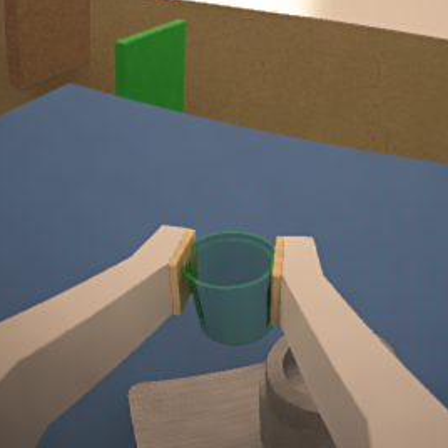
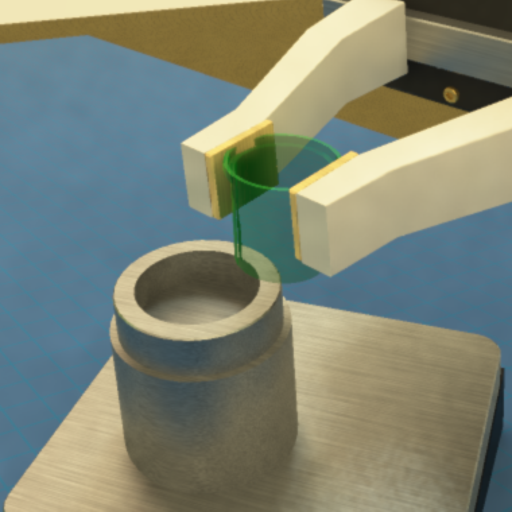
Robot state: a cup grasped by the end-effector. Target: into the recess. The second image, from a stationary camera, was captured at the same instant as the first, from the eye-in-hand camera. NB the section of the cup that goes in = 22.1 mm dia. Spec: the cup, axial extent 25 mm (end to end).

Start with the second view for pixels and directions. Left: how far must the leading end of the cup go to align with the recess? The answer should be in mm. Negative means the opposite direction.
22
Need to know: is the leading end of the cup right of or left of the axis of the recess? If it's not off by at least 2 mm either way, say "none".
right
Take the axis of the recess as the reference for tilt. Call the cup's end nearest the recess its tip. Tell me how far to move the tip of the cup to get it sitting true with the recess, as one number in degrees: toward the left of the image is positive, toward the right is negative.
-4°
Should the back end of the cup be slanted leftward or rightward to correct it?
It should be slanted leftward.
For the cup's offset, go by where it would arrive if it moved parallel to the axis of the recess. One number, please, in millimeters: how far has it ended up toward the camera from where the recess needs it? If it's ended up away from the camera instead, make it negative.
+22 mm
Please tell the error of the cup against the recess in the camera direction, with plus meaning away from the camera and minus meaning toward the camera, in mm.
-22 mm
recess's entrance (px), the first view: (333, 364)
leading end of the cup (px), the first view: (236, 320)
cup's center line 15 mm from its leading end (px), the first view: (232, 285)
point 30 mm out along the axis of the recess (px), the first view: (342, 301)
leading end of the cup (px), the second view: (281, 255)
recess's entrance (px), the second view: (196, 285)
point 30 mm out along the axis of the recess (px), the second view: (186, 185)
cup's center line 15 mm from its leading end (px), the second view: (282, 200)
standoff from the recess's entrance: 22 mm
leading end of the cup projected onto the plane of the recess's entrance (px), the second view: (286, 331)
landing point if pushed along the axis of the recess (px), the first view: (238, 363)
